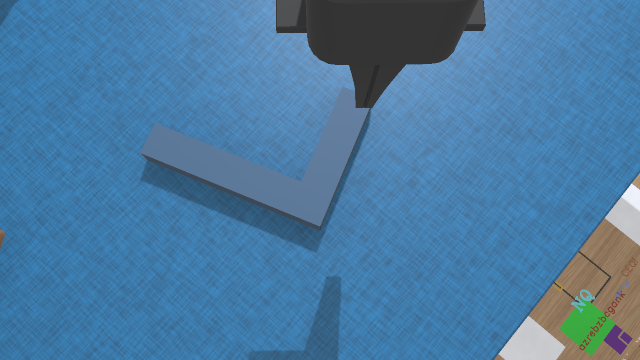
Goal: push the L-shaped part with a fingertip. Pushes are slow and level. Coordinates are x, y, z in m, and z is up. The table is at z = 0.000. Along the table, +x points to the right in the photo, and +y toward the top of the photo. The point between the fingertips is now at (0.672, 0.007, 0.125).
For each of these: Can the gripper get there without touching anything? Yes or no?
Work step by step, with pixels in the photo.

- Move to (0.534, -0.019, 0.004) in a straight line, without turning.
Path of the gripper's tip: (363, 98) to (182, 183)
Height above the table: 0.125 m to 0.004 m
After 0.160 m, a finger hits the L-shaped part at (203, 166).
Answer: No
